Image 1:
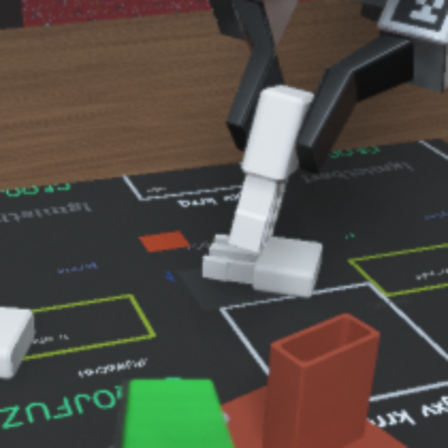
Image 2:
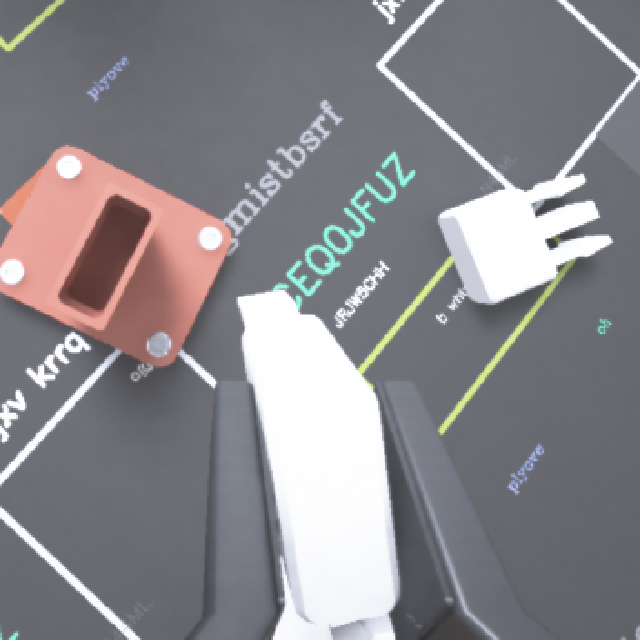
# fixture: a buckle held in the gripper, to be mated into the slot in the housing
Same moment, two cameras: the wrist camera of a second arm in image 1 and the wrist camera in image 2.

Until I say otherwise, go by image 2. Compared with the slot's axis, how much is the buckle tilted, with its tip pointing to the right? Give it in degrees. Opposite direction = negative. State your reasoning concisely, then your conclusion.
Tip at (269,349)
30 mm back along its center line: (314,458)
If it were straight, that would be at (341,387)
The difference has a component of 25.9 px to the left
At about 8.56 px/mm, that's 25.9 / 8.56 = 3.0 mm
Its rear end leans asin(3.0 / 30) = 6° that way, so its tip points to the right
So: 6
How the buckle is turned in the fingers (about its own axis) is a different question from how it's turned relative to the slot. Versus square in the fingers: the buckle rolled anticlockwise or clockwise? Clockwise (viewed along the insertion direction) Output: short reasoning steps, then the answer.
Across its tip, its midline runs from (246,352) to (293,345)
Square in the fingers, that would run from (246,349) to (293,349)
So it's rolled about 10° anticlockwise
So: Anticlockwise
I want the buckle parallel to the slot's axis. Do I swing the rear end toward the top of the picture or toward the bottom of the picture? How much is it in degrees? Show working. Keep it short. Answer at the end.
Tip at (269,349)
30 mm back along its center line: (314,458)
If it were straight, that would be at (341,387)
The difference has a component of 73.4 px toward the bottom of the picture
At about 9.2 px/mm, that's 73.4 / 9.2 = 8.0 mm
Its rear end leans asin(8.0 / 30) = 15° that way, so its tip points toward the top of the picture
So: 15 deg up
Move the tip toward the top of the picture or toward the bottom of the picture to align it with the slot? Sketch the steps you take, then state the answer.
Tip at (269,349), slot at (105,255)
Gap along the axis ≈ 12.7 mm
Pushed straight in, it lands at (251,339)
Its miss has a component of 85.0 px toward the bottom of the picture
Scale that way ≈ 5.32 px/mm
Offset = 85.0 / 5.32 = 16.0 mm
So: Up
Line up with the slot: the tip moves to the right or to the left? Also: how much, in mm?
27.9 mm left
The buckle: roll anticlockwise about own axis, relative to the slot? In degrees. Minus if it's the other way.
37
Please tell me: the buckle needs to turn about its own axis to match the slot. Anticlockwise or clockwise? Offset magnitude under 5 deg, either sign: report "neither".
Clockwise
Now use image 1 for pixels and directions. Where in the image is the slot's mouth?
(326,339)
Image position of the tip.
(250,239)
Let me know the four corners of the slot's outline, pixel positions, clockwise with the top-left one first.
(277,345), (346,316), (373,333), (303,363)
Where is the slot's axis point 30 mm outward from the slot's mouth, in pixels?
(339,227)
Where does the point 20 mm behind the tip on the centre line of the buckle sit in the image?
(270,165)
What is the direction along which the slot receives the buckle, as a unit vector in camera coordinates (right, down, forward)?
[-0.01, 0.86, 0.52]
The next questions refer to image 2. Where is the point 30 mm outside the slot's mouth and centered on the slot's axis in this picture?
(99,249)
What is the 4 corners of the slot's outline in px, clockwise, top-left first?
(111,191), (154,212), (99,321), (54,299)
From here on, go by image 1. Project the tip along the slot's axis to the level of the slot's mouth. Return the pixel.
(247,282)
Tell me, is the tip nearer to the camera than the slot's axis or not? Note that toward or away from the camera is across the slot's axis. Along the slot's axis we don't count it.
No
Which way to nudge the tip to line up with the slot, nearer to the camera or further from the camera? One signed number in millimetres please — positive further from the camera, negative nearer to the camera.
-24.3
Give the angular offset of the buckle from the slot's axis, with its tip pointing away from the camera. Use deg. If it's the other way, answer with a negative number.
-13
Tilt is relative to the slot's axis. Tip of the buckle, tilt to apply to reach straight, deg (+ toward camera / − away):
-13°
